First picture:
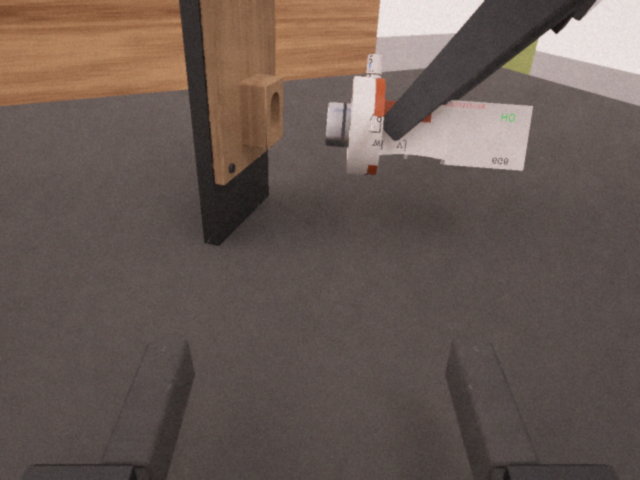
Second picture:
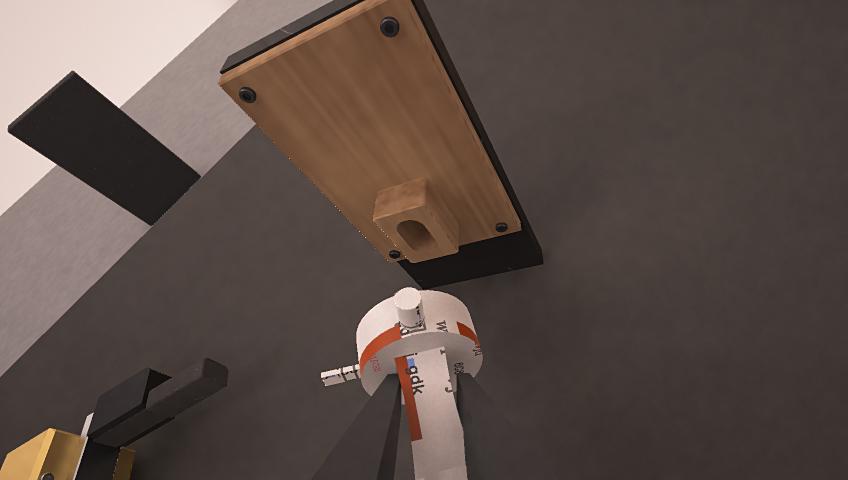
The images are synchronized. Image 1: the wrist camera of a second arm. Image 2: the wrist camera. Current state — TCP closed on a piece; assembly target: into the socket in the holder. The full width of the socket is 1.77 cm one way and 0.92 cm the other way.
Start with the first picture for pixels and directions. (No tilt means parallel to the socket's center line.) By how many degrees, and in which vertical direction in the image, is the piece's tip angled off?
4° down
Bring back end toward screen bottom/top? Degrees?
Toward screen bottom, 4°
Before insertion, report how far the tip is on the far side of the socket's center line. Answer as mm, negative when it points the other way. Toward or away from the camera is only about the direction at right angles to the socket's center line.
-1
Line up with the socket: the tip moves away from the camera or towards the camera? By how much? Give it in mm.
away, 1 mm
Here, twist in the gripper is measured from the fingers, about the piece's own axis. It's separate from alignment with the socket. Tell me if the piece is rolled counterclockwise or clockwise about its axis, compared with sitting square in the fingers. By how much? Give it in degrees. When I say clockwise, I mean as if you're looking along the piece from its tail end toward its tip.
counterclockwise, 5°
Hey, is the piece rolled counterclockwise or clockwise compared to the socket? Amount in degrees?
clockwise, 22°
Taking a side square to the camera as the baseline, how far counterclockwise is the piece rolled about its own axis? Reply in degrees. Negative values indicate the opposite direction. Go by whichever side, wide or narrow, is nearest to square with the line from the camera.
-3
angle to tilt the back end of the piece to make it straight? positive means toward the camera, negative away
+15°
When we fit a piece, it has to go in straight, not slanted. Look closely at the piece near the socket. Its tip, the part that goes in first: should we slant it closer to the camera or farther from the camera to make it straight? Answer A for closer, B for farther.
B
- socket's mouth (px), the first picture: (275, 113)
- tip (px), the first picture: (327, 124)
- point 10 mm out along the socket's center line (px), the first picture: (297, 116)
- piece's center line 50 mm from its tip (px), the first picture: (450, 133)
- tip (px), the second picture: (408, 304)
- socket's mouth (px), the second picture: (417, 237)
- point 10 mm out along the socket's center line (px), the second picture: (415, 263)
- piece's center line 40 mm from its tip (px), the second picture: (439, 446)
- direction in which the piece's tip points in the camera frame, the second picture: [-0.20, -0.72, 0.67]
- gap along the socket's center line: 24 mm
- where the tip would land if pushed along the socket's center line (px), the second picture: (413, 239)
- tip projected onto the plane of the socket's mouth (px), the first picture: (273, 116)
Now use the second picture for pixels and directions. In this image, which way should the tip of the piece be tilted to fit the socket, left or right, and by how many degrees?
Right, 14 degrees
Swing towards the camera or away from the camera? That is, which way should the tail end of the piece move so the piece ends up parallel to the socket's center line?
away
